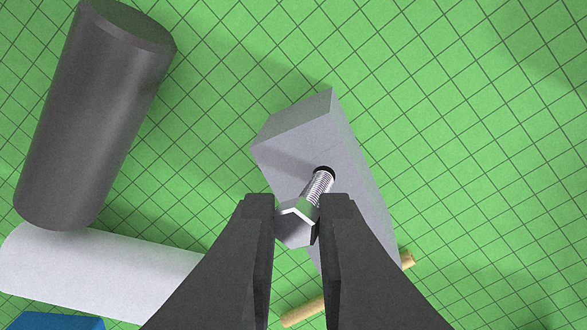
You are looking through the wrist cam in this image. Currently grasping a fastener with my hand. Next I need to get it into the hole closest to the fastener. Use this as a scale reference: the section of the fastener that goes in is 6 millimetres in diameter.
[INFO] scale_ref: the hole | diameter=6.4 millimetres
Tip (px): (323, 179)
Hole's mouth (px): (323, 176)
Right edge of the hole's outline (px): (335, 177)
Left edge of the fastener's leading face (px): (313, 177)
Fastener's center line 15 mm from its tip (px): (307, 206)
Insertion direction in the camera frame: [0.11, -0.40, 0.91]
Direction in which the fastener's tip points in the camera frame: [0.32, -0.37, 0.87]
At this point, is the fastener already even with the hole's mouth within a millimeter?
Yes
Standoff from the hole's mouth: 1 mm
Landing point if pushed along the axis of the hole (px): (323, 178)
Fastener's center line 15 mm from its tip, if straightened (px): (320, 208)
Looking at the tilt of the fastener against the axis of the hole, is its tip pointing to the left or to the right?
Right
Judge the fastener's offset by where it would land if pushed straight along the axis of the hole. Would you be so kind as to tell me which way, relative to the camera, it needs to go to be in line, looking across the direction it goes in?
Toward the camera
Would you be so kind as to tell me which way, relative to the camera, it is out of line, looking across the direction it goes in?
Away from the camera
